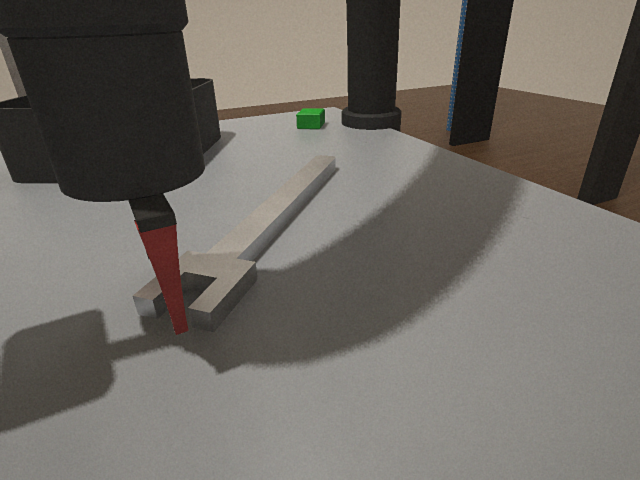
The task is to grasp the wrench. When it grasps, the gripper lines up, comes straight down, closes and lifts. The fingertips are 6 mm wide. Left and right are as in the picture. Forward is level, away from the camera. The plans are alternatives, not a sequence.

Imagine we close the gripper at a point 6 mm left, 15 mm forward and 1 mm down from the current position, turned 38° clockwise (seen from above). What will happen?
A finger catches its edge, and pushes it aside.

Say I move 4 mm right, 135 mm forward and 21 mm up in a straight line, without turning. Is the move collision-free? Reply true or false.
false

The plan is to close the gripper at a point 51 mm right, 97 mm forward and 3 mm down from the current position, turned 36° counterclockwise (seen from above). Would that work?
Yes

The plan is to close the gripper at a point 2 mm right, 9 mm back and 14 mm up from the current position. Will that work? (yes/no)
no

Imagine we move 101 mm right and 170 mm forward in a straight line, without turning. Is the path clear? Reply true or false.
false

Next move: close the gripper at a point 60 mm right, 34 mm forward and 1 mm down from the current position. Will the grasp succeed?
No

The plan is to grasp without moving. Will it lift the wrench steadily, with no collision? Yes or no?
No

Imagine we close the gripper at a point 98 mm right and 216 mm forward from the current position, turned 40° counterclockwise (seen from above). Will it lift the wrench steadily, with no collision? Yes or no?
No

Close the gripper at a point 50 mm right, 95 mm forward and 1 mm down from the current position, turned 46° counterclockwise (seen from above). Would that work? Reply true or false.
true

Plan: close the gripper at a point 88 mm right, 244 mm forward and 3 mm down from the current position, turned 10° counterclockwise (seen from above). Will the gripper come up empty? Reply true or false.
true

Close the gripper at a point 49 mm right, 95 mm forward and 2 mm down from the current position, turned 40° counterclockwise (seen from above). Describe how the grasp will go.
It's held firmly, and lifts cleanly.
